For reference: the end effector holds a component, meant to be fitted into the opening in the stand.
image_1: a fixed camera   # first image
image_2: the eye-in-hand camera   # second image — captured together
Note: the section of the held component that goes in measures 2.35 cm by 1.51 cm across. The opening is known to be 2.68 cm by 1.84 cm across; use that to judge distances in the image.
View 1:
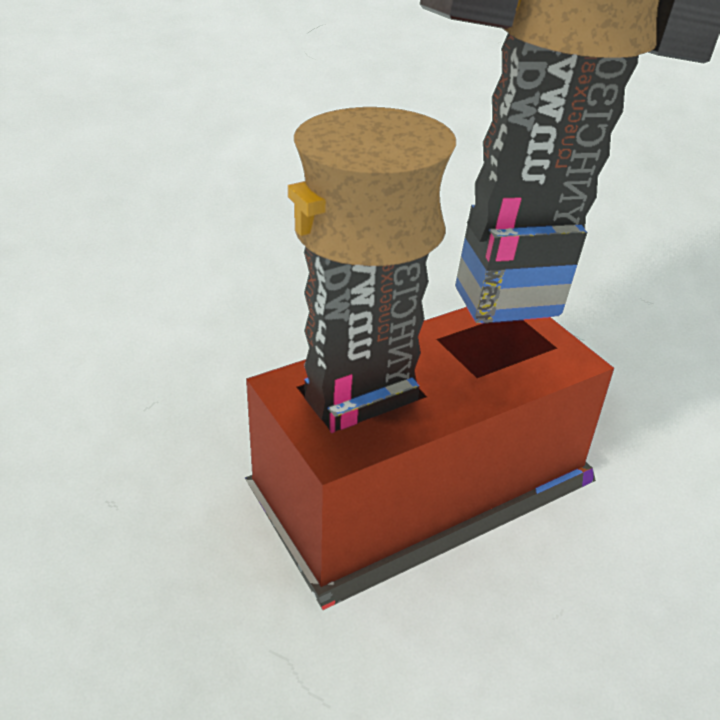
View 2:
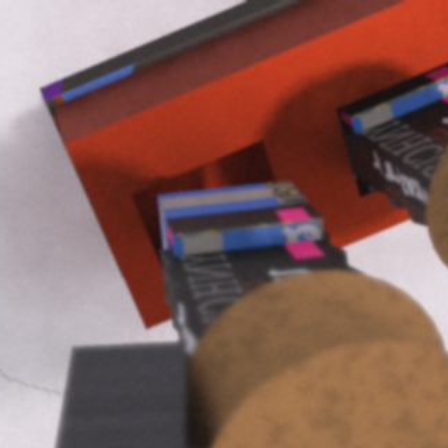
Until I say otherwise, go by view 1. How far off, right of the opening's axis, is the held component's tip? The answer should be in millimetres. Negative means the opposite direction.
0.7
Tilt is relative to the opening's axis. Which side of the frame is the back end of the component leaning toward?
Right
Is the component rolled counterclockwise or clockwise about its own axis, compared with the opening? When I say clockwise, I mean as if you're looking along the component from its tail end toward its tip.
clockwise
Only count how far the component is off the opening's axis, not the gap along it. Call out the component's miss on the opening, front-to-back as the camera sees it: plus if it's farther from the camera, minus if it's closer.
-0.8 mm
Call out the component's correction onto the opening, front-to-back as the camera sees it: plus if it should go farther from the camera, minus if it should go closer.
+0.8 mm
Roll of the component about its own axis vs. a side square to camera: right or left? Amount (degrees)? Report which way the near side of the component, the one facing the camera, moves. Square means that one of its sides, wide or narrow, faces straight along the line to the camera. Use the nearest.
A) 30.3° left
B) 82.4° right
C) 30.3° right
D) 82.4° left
C
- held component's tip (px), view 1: (507, 302)
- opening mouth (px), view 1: (496, 343)
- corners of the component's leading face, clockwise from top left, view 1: (456, 289), (535, 284), (558, 316), (476, 323)
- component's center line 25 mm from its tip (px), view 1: (529, 216)
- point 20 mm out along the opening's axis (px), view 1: (508, 280)
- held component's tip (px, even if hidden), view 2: (226, 227)
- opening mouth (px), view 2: (212, 211)
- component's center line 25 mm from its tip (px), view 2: (250, 273)
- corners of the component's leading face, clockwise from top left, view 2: (160, 195), (285, 181), (288, 258), (168, 272)
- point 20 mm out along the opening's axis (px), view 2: (234, 244)
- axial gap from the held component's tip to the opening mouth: 14.0 mm
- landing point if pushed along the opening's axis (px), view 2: (211, 205)
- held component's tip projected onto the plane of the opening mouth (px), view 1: (499, 346)
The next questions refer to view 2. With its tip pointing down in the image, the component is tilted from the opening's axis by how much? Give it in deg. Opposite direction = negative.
1.0
